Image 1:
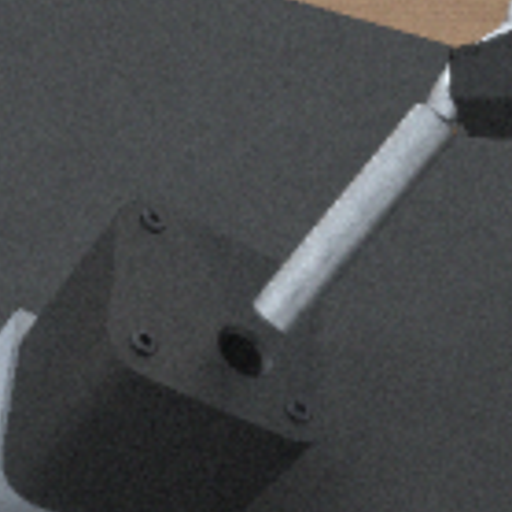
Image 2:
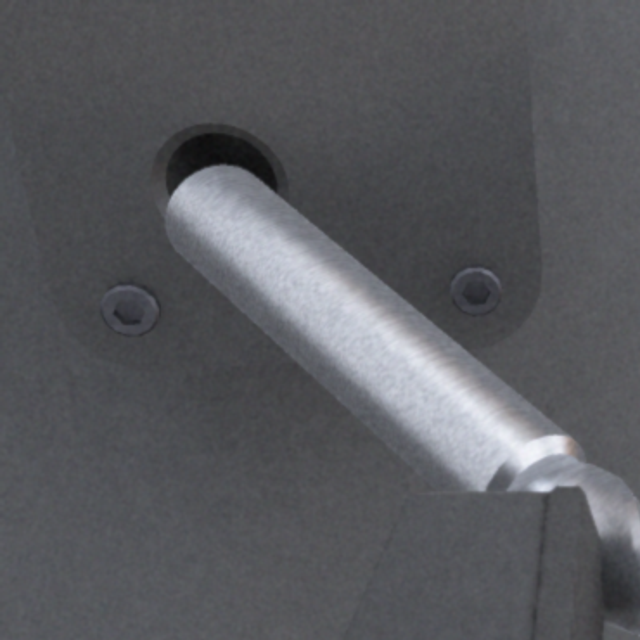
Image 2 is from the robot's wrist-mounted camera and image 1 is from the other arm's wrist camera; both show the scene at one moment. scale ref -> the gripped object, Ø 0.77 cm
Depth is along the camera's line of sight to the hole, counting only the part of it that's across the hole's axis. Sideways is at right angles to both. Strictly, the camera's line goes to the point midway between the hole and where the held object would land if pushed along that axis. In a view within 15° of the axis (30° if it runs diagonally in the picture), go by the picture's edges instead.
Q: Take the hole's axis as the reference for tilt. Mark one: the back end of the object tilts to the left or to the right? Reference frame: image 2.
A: right

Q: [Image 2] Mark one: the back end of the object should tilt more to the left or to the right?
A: left
